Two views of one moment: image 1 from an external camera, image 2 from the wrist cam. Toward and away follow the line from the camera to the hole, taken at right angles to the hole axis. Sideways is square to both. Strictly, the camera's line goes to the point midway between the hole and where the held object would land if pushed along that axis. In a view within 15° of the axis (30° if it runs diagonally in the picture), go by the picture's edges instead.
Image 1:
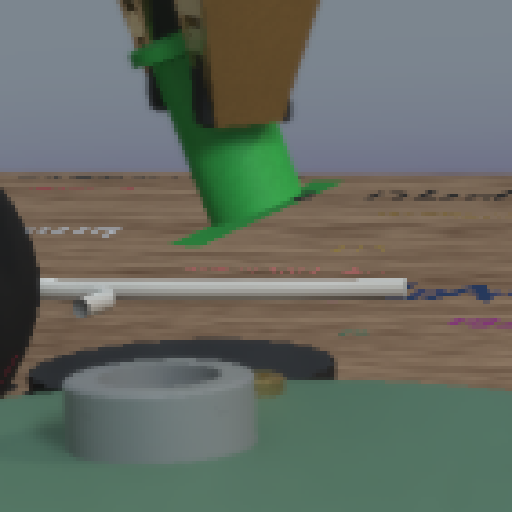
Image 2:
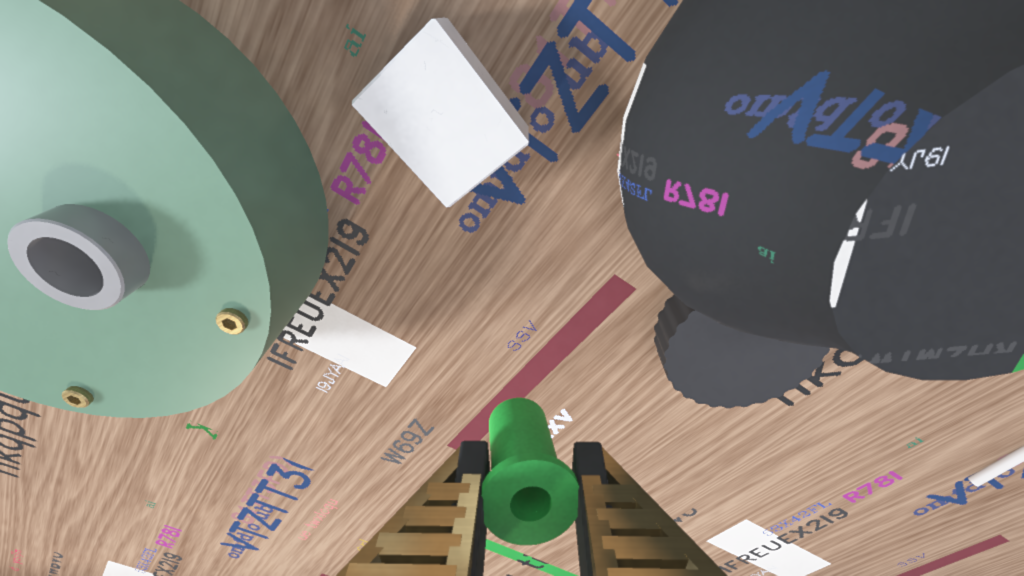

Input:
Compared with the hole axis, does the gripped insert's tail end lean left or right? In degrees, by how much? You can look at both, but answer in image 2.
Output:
left, 5 degrees
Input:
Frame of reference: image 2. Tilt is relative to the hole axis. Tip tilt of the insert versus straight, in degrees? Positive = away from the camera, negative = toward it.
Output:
+18°
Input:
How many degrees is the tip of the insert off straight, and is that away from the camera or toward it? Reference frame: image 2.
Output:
18°, away from the camera
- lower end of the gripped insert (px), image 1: [256, 207]
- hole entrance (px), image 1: [158, 376]
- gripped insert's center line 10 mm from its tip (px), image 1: [230, 136]
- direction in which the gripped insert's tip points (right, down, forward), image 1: [0.34, 0.92, 0.20]
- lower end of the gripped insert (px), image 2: [517, 423]
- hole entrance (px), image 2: [65, 268]
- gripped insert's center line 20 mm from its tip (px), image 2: [527, 485]
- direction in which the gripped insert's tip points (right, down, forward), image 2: [-0.08, -0.26, 0.96]
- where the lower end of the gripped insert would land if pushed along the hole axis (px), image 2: [518, 408]
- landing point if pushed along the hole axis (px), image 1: [258, 240]
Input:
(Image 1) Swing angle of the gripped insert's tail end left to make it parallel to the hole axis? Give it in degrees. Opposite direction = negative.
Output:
-18
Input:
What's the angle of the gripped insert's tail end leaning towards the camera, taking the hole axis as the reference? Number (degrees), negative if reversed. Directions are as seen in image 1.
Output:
-2
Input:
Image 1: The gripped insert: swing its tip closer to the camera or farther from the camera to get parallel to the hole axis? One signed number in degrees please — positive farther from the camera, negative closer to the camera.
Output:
+2
